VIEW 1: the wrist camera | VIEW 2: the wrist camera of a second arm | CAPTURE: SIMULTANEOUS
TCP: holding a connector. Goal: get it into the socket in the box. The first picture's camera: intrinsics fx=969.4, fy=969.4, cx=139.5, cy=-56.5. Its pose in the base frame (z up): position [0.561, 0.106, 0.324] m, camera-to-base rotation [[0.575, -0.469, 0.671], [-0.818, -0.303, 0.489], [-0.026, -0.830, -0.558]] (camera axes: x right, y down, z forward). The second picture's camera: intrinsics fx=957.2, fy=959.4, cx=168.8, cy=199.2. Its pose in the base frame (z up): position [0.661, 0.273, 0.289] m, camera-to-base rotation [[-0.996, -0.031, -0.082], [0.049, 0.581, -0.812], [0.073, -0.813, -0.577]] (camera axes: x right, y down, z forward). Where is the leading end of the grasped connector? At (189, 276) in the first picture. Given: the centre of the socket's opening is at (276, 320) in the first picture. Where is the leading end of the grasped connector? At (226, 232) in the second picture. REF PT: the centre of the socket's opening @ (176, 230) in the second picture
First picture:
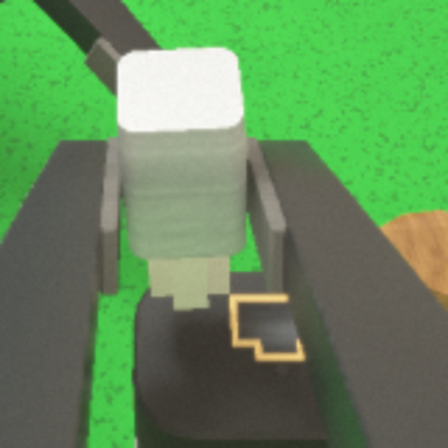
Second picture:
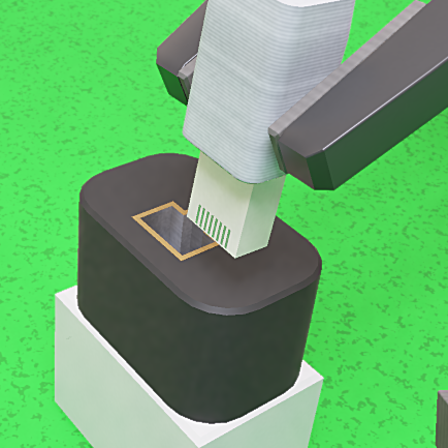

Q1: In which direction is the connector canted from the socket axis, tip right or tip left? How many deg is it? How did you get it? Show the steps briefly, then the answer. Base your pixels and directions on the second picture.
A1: Tip at (226, 232)
30 mm back along its center line: (268, 57)
If it were straight, that would be at (249, 57)
The difference has a component of 18.9 px right
At about 7.33 px/mm, that's 18.9 / 7.33 = 2.6 mm
Its upper end leans asin(2.6 / 30) = 5° that way, so its tip points left
Answer: Left, 5 degrees

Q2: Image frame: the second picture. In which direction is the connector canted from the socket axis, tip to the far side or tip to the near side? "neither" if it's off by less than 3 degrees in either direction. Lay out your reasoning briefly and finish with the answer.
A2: Tip at (226, 232)
30 mm back along its center line: (268, 57)
If it were straight, that would be at (249, 57)
The difference has a component of 2.8 px to the far side
At about 3.3 px/mm, that's 2.8 / 3.3 = 0.8 mm
Its upper end leans asin(0.8 / 30) = 2° that way, so its tip points to the near side
Answer: neither

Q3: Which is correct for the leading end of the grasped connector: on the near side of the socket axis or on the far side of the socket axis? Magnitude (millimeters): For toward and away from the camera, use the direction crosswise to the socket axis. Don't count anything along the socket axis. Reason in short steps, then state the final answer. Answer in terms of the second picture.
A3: The second picture: tip at (226, 232), socket at (176, 230)
The first picture: tip at (189, 276), socket at (276, 320)
Let g be the gap along the axis, d the offset away from the second picture's camera, and s the offset to the right in the second picture
s ≈ 7.9 mm
In the second picture it looks 0.4 mm out along the axis: 0.8 g + 0.6 d - 0.02 s = 0.4
In the first picture it looks 4.4 mm out along the axis: 0.58 g - 0.44 d - 0.69 s = 4.4
Solving: g = 8.8 mm, d = -10.8 mm
Answer: Near side, 10.8 mm

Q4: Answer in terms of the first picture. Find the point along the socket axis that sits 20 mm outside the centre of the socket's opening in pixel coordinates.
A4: (283, 234)

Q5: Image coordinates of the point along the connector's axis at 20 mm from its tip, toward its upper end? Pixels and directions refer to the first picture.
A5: (184, 194)

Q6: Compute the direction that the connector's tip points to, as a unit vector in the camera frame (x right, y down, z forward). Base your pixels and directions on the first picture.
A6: [0.06, 0.78, 0.62]

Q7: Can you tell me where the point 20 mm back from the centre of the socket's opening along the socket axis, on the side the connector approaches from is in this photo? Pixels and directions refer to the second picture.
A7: (186, 128)

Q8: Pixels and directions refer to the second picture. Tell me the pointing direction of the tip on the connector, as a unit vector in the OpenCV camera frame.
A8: [-0.16, 0.82, 0.55]

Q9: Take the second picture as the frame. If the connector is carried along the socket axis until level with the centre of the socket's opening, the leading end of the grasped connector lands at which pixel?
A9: (220, 276)

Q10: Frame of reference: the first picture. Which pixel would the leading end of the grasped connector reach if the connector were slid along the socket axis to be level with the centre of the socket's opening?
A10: (189, 312)
